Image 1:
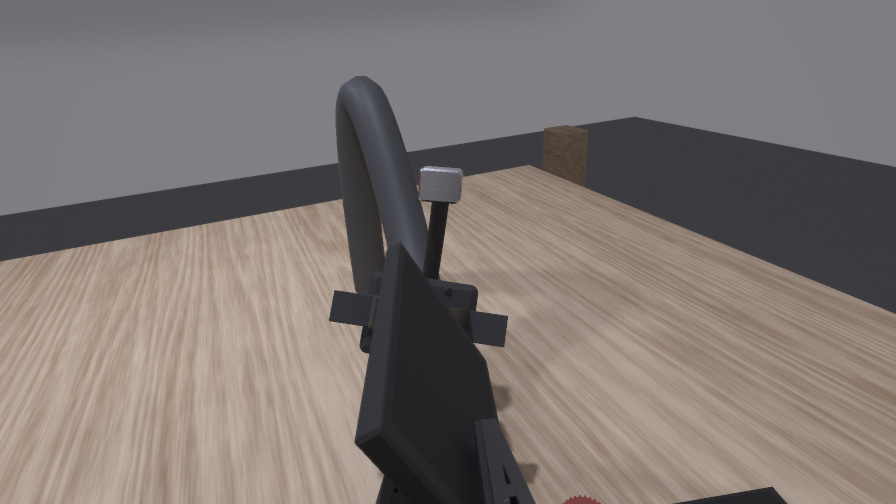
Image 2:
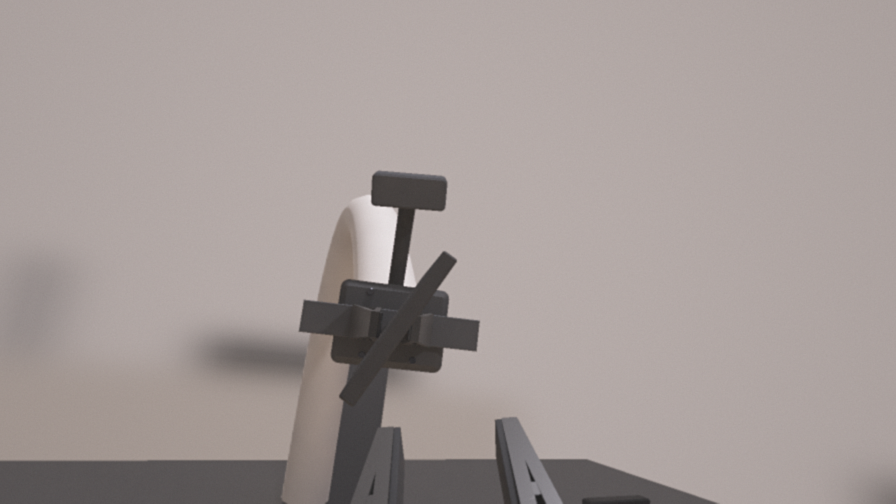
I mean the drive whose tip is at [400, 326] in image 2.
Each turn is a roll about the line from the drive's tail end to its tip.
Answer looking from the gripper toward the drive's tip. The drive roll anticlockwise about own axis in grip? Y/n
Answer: yes

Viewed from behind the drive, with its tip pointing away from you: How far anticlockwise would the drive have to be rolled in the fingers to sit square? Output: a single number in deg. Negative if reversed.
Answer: -29

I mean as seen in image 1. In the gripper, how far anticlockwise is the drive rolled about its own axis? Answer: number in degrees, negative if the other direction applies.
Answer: +29

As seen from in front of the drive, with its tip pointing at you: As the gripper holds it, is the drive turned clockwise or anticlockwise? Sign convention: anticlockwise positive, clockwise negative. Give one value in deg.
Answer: -29
